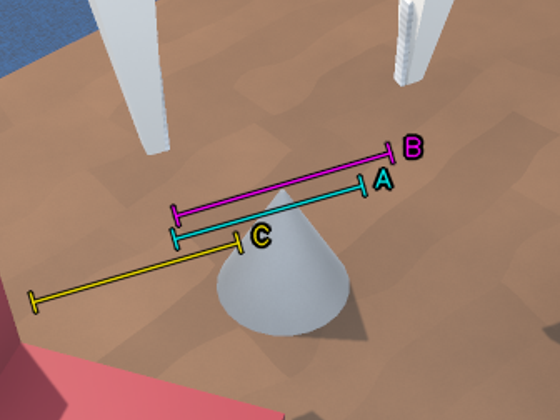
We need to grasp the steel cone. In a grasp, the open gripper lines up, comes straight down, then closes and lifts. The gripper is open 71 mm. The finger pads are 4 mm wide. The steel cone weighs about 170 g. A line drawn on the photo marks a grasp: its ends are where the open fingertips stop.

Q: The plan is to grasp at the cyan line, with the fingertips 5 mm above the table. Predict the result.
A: The fingers miss it, and close on air.
